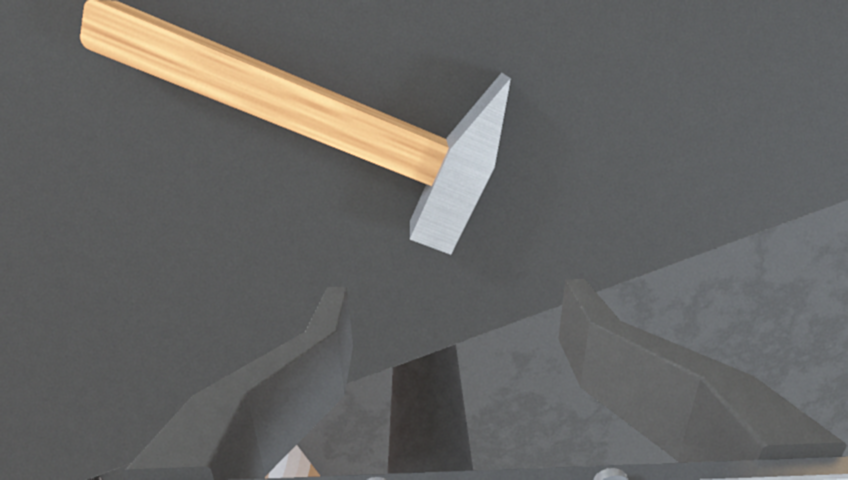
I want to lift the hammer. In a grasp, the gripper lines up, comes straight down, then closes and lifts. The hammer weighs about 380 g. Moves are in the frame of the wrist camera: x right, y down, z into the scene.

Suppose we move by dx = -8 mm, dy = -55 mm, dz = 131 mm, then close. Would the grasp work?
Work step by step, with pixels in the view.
Open fingertips: [372, 177] and [479, 173]
Their height above the table: 6 mm
Way in: a finger hits the hammer at [484, 165].
Answer: No.
